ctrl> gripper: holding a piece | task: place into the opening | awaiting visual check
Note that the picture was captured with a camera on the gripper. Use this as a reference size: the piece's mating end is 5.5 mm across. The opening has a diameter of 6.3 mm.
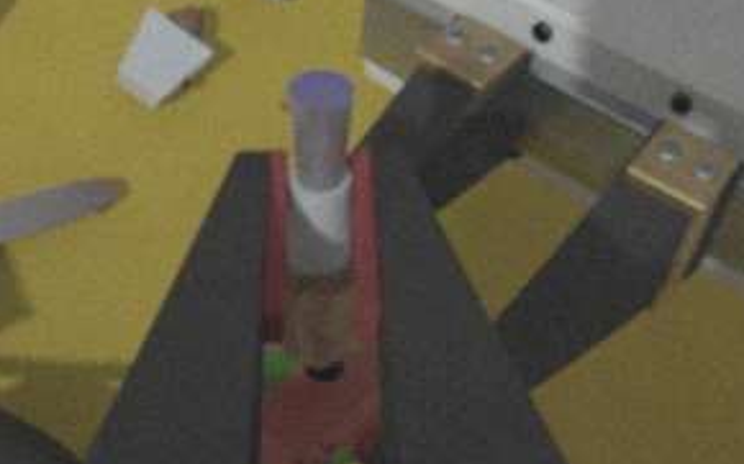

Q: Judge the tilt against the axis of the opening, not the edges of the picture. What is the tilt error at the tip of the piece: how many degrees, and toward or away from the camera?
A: 5.0° toward the camera
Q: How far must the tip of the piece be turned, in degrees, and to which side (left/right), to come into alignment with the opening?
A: 3.6 degrees, left
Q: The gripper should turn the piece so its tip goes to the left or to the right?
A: So the tip goes to the left.
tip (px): [317, 355]
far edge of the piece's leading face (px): [319, 341]
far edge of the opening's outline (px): [326, 349]
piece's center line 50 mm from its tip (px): [321, 102]
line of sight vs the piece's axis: 38.1°
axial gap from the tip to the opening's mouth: 3.5 mm
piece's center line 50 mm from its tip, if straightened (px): [344, 128]
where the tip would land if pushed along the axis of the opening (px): [316, 366]
